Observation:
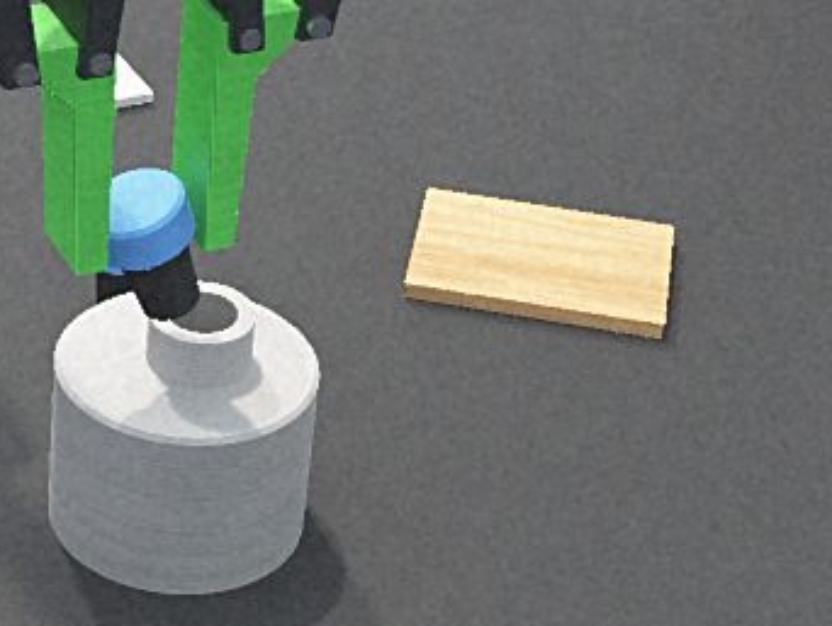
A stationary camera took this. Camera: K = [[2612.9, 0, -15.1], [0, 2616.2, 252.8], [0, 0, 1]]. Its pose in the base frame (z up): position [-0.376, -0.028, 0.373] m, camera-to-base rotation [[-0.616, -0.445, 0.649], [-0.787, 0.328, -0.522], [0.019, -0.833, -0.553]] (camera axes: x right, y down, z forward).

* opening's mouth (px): (202, 312)
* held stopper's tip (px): (170, 299)
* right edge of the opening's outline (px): (238, 314)
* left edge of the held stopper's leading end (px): (141, 304)
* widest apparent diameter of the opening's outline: 74 px
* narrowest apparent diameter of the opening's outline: 42 px
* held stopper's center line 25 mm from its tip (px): (137, 212)
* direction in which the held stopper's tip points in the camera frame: [0.31, 0.72, 0.62]
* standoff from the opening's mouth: 10 mm
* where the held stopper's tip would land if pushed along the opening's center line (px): (168, 336)
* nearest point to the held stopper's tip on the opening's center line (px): (204, 274)
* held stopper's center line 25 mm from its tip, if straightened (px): (178, 198)

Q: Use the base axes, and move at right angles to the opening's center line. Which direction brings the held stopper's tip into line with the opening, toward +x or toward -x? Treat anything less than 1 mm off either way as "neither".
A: +x

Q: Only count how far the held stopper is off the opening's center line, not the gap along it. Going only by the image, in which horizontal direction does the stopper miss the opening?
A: Leftward

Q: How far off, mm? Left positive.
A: 7 mm

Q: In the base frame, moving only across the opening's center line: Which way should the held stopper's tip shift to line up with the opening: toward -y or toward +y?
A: -y

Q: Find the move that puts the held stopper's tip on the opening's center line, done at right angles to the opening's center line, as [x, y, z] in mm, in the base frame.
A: [2.6, -11.9, 0.0]

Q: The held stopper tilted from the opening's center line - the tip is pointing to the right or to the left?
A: right

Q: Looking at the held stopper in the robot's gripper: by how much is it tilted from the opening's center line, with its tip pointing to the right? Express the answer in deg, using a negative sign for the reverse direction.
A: 18

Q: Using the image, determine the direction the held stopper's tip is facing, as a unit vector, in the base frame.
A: [-0.11, -0.33, -0.94]

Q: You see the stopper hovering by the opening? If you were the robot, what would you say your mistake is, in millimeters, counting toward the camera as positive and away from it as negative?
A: +10 mm

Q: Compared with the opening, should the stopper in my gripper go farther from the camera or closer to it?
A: It should go farther from the camera.

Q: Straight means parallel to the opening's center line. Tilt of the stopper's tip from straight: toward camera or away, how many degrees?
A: Away, 9°
